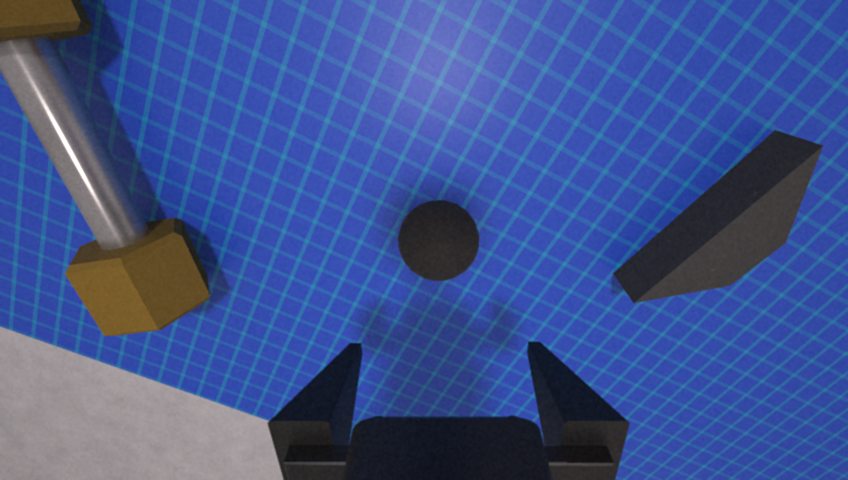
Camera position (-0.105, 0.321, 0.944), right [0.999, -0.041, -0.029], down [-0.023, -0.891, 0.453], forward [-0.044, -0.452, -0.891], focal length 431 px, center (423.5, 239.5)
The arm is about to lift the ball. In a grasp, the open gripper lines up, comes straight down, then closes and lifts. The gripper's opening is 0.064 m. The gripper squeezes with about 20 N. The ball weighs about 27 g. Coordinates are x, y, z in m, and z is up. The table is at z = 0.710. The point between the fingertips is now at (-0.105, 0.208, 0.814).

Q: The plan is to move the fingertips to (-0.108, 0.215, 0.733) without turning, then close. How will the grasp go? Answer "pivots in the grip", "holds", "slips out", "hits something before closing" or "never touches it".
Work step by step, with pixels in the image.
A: Open fingertips: (379, 239) and (496, 236)
Their height above the table: 0.023 m
Way in: clear.
The fingers overlap it by 0.022 m from their tips.
Width at the pads: 0.043 m
Once gripped, the pads press on it head-on.
Weight: about 27 g
Center of mass: (438, 240), 0.002 m horizontally from the middle of where it's gripped
The pads can hold that.
Answer: holds
